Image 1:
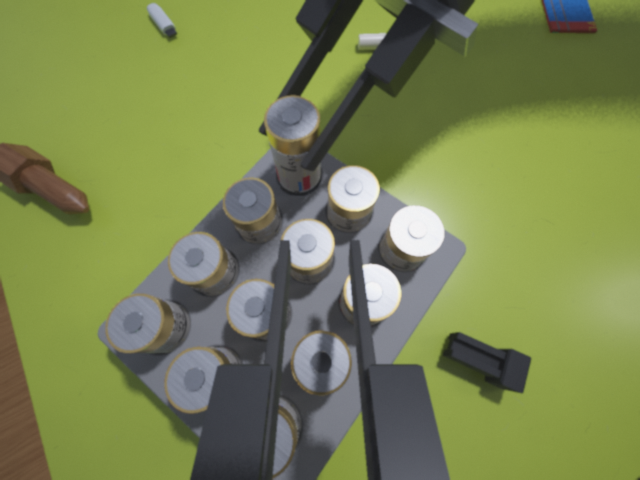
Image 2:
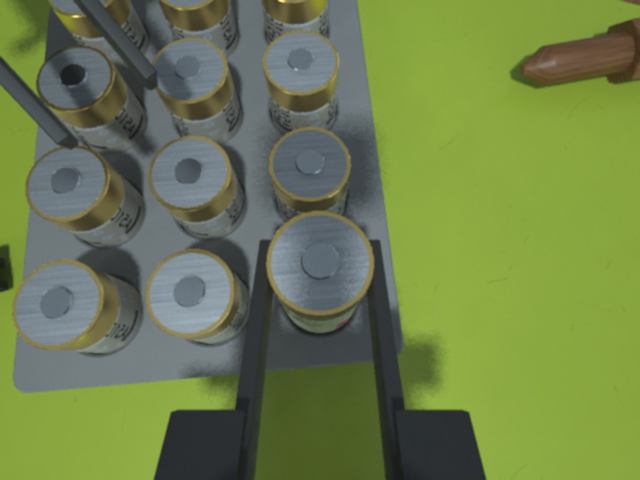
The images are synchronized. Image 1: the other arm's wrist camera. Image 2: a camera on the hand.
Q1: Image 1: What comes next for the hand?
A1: It's lined up and straight, so slide it straight in.
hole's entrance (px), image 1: (299, 175)
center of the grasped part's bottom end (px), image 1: (299, 173)
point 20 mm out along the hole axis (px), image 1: (297, 157)
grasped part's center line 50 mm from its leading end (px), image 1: (291, 117)
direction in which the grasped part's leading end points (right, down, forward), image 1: [0.01, 0.32, 0.95]
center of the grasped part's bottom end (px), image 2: (320, 294)
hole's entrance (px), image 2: (319, 295)
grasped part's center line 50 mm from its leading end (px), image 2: (319, 261)
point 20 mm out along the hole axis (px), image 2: (320, 285)
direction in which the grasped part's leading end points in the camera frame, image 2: [0.00, 0.28, 0.96]
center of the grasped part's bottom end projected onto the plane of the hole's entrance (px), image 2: (319, 295)
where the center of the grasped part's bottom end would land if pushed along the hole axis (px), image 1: (299, 175)
